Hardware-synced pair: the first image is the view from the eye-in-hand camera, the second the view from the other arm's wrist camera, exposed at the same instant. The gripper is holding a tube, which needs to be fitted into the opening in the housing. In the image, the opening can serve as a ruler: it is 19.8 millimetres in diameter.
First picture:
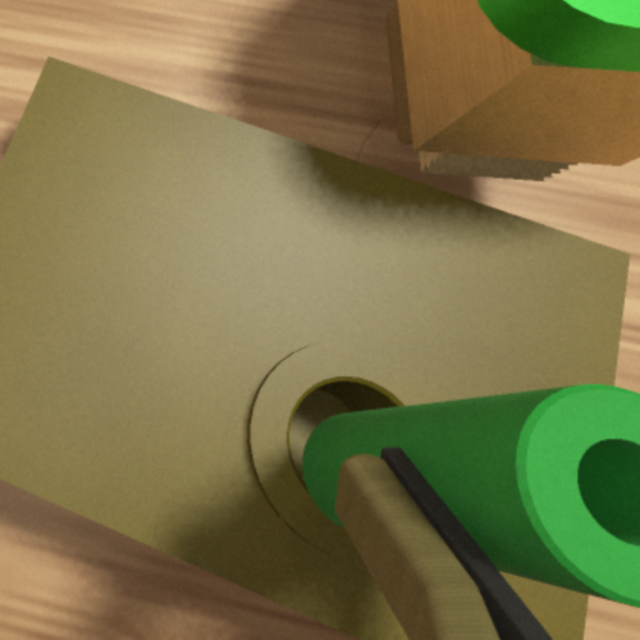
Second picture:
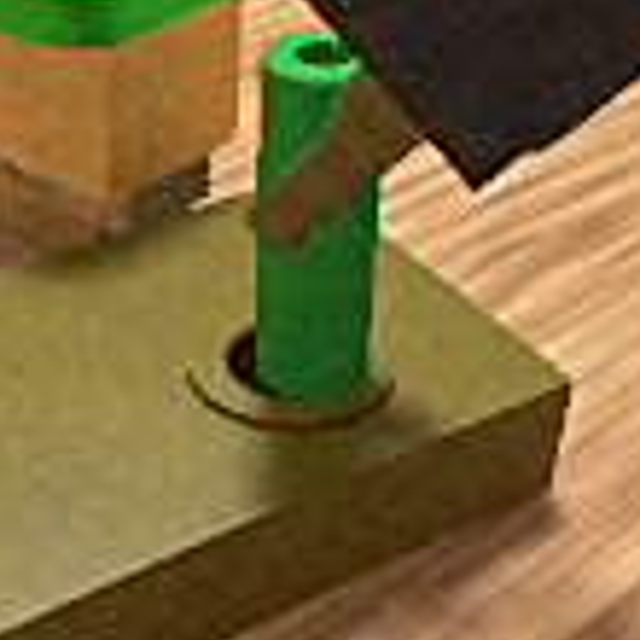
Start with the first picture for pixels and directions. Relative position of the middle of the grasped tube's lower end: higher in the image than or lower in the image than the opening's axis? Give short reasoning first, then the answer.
Leading end at (359, 472), opening at (356, 446)
Gap along the axis ≈ 0.4 mm
Pushed straight in, it lands at (358, 472)
Its miss has a component of 25.5 px down in the image
Scale that way ≈ 6.95 px/mm
Offset = 25.5 / 6.95 = 3.7 mm
Answer: lower
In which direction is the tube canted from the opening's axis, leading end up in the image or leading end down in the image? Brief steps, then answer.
Leading end at (359, 472)
50 mm back along its center line: (616, 490)
If it were straight, that would be at (625, 511)
The difference has a component of 21.0 px up in the image
At about 13.14 px/mm, that's 21.0 / 13.14 = 1.6 mm
Its tail end leans asin(1.6 / 50) = 2° that way, so its leading end points down in the image
Answer: down
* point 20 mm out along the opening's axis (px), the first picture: (425, 451)
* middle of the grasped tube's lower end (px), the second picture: (311, 364)
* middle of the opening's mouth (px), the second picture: (291, 357)
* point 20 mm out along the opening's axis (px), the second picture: (299, 247)
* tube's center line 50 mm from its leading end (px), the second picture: (324, 63)
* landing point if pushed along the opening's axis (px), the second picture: (311, 367)
